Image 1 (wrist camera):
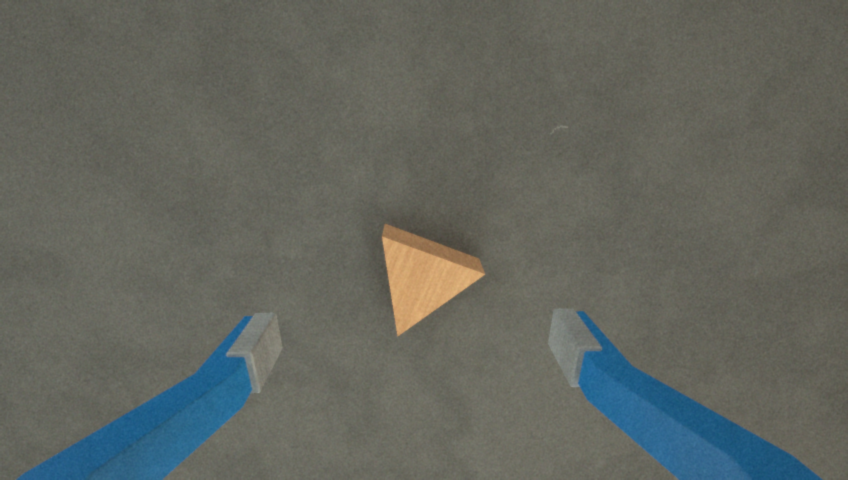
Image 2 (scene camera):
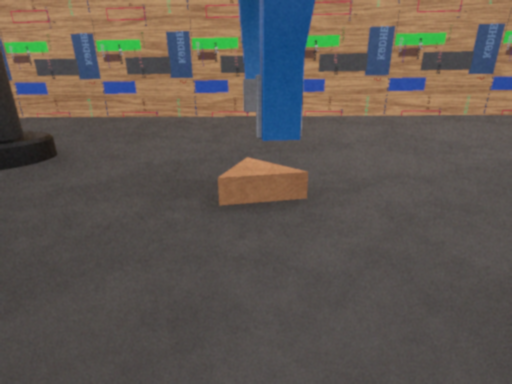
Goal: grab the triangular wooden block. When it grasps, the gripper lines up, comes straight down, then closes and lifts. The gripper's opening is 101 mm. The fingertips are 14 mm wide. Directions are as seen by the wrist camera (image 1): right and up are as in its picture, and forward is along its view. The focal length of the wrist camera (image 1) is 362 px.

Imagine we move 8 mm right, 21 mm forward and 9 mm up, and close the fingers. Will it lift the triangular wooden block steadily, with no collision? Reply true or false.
false

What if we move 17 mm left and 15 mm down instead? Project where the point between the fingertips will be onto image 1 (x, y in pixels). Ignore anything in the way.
[370, 369]

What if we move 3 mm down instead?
[416, 336]
